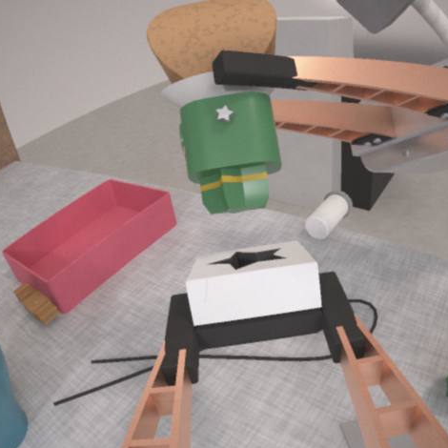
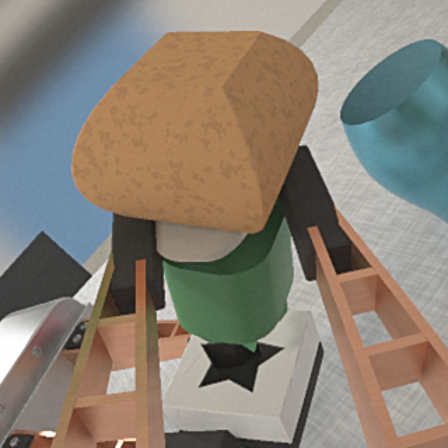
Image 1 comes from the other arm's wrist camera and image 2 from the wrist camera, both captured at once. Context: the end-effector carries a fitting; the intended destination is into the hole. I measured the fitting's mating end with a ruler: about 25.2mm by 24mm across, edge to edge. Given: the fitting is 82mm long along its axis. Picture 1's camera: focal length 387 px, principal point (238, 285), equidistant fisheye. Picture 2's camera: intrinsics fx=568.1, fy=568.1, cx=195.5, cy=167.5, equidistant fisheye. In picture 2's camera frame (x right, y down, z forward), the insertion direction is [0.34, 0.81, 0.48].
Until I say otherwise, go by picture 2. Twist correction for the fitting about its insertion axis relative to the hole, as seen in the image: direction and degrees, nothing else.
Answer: counterclockwise 2.3°

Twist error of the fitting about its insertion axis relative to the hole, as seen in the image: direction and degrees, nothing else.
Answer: clockwise 2.3°

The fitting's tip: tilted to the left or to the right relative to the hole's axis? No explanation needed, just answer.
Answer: left

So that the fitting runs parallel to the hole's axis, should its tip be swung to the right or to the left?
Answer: right

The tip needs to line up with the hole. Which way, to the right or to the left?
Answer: left

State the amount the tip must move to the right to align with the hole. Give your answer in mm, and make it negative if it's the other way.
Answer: -5.7

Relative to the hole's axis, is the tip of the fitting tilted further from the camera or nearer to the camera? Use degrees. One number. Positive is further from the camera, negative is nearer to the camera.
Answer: 6.8

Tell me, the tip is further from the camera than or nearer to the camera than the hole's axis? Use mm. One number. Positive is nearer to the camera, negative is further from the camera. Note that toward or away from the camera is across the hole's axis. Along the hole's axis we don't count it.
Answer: 3.7
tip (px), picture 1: (240, 209)
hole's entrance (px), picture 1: (249, 257)
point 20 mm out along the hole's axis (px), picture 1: (240, 200)
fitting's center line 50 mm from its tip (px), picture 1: (222, 82)
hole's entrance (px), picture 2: (237, 358)
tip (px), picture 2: (242, 324)
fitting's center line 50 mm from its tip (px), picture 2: (216, 185)
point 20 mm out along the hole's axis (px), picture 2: (216, 316)
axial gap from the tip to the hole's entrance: 16.3 mm
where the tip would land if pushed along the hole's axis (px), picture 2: (257, 358)
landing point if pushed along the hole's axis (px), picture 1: (247, 254)
